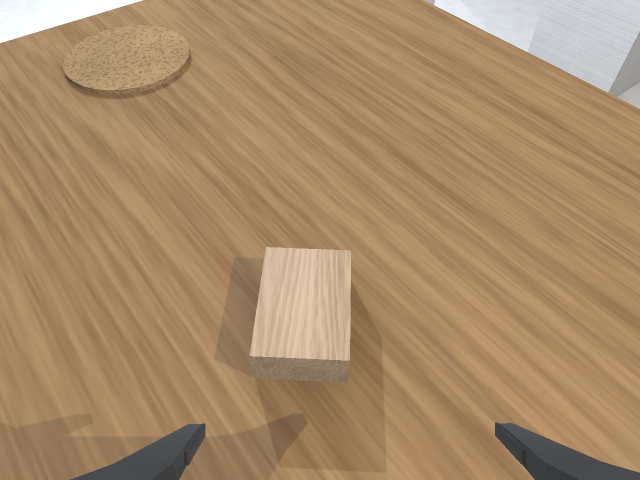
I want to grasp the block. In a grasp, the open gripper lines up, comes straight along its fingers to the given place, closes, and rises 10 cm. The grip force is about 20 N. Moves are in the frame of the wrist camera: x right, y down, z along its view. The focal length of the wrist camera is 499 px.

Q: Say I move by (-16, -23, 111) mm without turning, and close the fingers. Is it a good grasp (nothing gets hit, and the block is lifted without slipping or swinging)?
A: Yes.

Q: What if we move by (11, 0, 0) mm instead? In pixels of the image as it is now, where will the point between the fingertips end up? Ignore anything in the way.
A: (385, 429)

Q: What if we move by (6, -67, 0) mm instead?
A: (368, 211)
